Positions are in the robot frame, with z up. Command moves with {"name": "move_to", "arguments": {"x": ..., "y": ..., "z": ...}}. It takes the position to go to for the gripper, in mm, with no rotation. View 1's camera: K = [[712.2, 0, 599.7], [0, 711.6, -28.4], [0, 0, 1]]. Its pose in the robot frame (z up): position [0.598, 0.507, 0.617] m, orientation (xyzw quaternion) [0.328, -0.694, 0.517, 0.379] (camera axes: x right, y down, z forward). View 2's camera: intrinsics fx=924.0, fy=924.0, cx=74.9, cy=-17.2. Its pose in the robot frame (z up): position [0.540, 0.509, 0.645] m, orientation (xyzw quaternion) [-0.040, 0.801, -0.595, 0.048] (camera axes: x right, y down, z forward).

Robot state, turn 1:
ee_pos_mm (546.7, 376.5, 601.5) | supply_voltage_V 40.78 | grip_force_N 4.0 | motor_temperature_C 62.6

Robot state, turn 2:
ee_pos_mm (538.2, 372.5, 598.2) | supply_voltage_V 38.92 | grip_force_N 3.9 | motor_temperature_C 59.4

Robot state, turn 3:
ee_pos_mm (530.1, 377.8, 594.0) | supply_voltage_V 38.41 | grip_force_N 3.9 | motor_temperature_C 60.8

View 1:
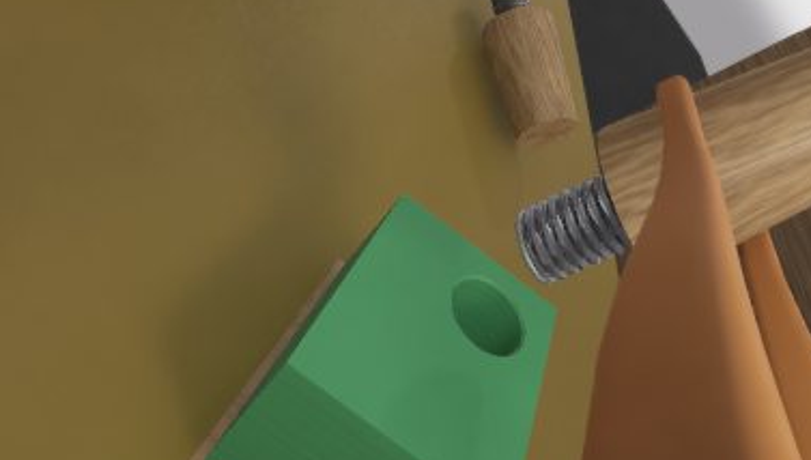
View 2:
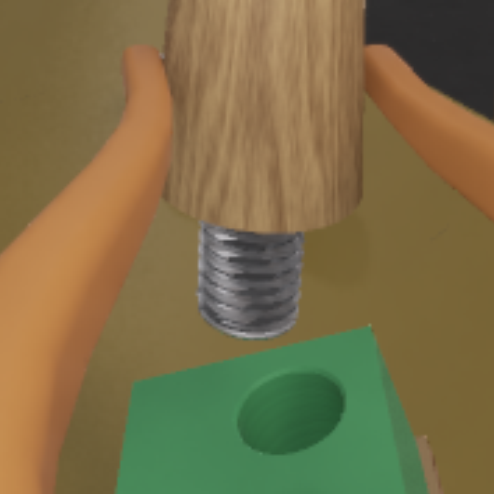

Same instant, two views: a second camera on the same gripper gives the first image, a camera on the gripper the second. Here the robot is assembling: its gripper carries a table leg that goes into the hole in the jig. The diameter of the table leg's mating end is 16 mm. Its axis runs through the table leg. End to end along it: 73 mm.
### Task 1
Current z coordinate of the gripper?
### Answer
594.0
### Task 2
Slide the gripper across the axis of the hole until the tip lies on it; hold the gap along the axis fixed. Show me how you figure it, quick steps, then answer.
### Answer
Now at (530.1, 377.8, 594.0)
Move by (-0.8, 4.6, 0.4)
x: 530.1 - 0.8 = 529.3
y: 377.8 + 4.6 = 382.4
z: 594.0 + 0.4 = 594.4
So: {"name": "move_to", "arguments": {"x": 529.3, "y": 382.4, "z": 594.4}}
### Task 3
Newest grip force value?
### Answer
3.9 N
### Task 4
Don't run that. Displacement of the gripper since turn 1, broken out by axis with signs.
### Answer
(-16.6, 1.3, -7.5)
